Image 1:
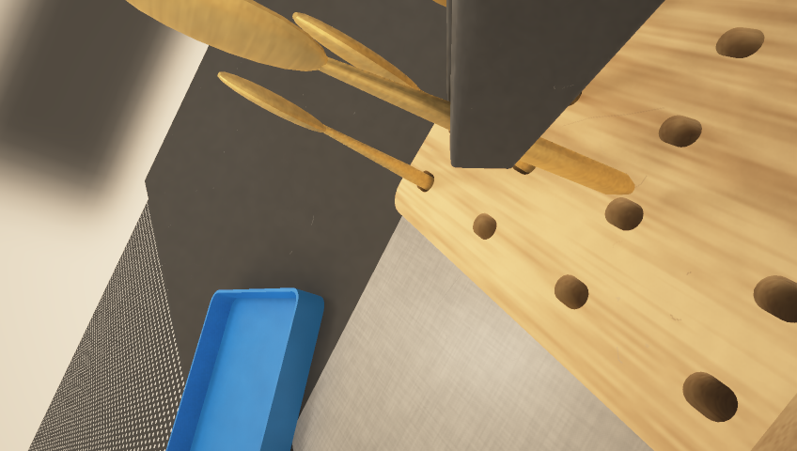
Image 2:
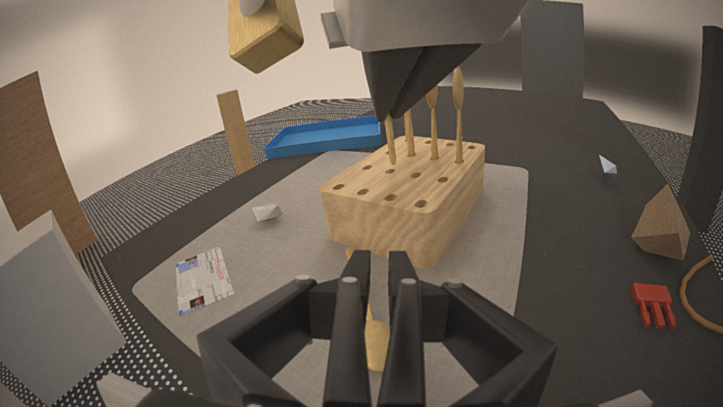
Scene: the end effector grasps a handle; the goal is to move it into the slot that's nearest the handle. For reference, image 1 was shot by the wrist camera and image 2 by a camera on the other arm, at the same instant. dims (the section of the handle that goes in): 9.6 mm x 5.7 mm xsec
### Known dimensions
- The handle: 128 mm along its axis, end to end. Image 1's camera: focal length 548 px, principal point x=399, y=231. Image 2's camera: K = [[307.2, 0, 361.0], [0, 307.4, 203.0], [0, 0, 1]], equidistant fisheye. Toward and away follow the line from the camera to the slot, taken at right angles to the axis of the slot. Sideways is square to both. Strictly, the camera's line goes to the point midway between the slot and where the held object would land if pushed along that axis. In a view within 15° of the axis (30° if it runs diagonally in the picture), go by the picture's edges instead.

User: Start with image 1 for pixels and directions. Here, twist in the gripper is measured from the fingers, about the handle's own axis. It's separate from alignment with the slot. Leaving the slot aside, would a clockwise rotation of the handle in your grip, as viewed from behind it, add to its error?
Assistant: Yes

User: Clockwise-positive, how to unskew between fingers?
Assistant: -26°
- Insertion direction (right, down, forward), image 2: [0.12, 0.87, 0.48]
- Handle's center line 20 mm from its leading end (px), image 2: x=391, y=143

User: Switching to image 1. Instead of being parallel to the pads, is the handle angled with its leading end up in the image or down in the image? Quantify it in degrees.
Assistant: 3 deg down

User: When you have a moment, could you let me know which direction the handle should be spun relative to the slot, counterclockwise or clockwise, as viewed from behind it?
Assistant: Clockwise

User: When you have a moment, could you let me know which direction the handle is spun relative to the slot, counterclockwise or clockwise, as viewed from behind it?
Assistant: Counterclockwise
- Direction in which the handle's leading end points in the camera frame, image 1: [0.88, 0.27, 0.39]
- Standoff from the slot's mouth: 0.0085 m
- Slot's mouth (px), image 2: x=390, y=171

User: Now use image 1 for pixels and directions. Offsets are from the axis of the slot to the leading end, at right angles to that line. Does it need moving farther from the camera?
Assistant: Yes.

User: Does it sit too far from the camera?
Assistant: No.
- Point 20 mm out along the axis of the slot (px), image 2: x=388, y=151
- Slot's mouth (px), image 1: x=623, y=213

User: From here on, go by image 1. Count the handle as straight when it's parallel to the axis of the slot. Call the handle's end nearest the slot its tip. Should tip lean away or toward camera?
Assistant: away

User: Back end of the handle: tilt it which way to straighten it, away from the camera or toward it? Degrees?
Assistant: Toward the camera, 9°
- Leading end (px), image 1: x=626, y=188
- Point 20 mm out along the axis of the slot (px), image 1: x=584, y=187

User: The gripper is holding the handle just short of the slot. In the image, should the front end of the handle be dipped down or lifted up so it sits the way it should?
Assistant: down

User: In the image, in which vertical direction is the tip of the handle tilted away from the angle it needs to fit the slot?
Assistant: Up
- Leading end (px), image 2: x=393, y=164
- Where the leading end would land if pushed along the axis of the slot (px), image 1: x=642, y=199
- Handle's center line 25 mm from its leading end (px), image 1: x=554, y=159
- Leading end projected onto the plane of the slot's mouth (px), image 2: x=394, y=172

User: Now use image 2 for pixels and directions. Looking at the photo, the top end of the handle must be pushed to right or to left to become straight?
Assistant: right

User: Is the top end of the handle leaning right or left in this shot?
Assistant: Left.

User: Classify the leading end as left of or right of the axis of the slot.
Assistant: Right

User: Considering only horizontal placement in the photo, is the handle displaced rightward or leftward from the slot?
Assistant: It's displaced rightward.
